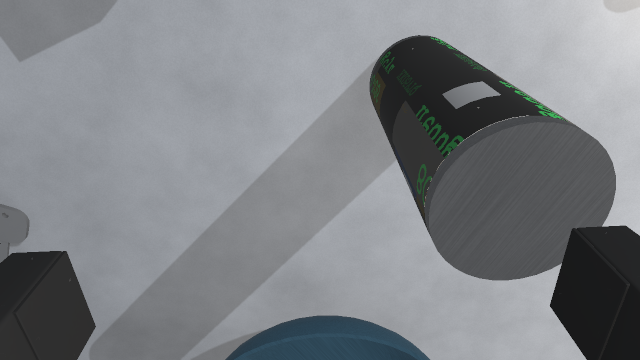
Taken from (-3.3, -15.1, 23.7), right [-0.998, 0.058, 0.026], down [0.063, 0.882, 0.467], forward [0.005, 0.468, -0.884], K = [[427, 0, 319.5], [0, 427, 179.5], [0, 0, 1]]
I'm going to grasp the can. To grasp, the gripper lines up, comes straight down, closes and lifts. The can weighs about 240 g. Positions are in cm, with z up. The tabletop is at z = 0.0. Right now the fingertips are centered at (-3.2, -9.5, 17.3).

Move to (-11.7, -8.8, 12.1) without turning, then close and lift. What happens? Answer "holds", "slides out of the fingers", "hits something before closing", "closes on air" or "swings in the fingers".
hits something before closing

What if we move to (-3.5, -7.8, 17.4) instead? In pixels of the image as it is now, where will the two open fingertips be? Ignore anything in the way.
(118, 353) and (559, 333)

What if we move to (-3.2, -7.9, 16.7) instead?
(116, 324) and (532, 305)

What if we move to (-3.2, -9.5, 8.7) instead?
(190, 129) and (439, 118)
